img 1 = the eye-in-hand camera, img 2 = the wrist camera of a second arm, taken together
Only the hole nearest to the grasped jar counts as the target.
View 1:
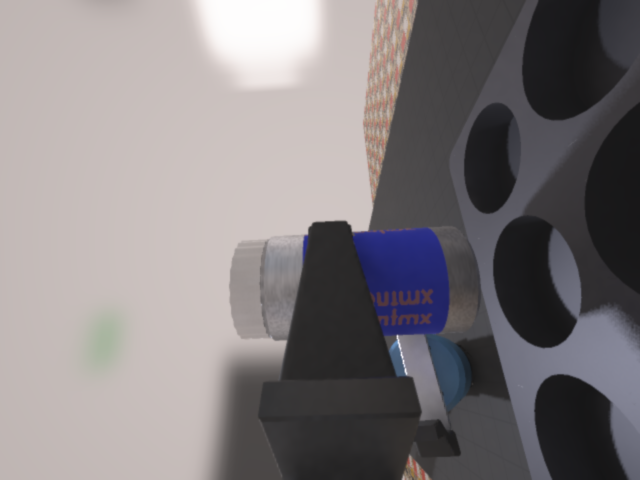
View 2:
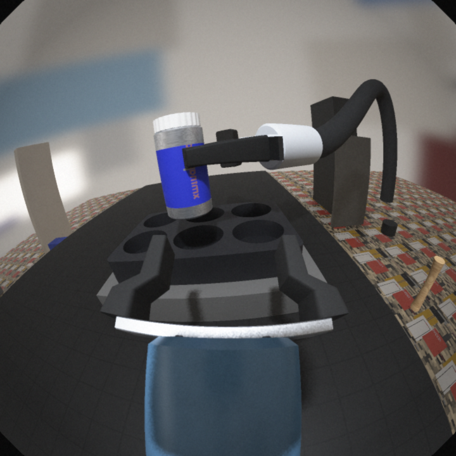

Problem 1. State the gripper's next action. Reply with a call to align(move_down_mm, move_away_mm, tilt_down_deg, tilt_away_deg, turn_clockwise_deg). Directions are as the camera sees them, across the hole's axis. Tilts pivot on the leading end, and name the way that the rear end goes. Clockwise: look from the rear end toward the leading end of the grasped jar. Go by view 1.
align(2.2, -2.0, 0, 0, 0)
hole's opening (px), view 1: (527, 279)
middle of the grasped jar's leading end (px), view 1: (457, 277)
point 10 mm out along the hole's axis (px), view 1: (504, 280)
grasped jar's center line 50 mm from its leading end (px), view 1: (346, 283)
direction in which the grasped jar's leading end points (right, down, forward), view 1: [1.00, -0.06, -0.03]
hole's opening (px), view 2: (198, 235)
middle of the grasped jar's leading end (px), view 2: (190, 211)
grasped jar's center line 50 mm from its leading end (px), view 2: (182, 164)
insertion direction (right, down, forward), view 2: [0.11, 0.90, 0.42]
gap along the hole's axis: 29.5 mm
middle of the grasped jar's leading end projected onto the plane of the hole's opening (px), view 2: (195, 236)
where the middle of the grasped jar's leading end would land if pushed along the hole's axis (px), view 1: (524, 274)

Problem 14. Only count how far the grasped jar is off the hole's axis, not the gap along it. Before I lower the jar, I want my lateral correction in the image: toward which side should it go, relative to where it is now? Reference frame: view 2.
The right.

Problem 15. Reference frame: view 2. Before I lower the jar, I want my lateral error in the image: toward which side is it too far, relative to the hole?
The left.

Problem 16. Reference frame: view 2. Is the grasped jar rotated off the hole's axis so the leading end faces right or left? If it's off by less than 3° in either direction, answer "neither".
neither

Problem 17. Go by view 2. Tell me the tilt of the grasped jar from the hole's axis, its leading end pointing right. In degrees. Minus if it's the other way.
-0.4
